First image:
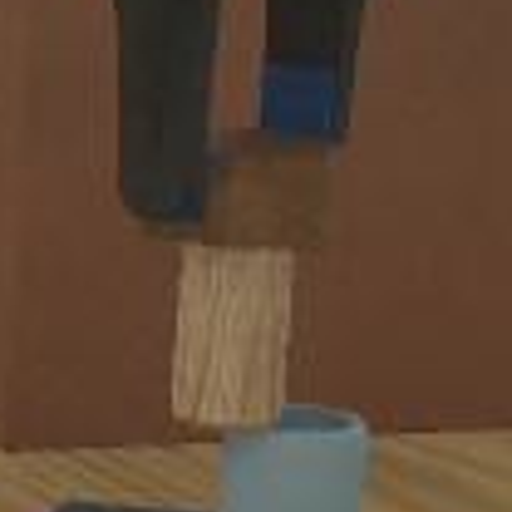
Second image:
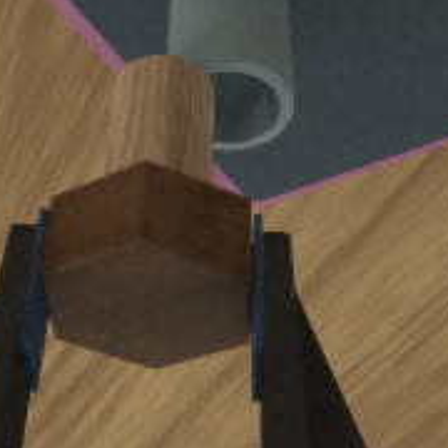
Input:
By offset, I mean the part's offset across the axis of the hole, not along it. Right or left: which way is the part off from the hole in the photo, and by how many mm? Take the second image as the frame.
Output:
Left, 11 mm
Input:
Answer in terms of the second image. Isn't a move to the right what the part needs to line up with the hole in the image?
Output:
Yes
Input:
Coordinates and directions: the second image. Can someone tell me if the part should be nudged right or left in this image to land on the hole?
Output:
It should be nudged right.
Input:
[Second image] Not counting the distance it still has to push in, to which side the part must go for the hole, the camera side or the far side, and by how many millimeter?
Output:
To the far side, 5 mm.
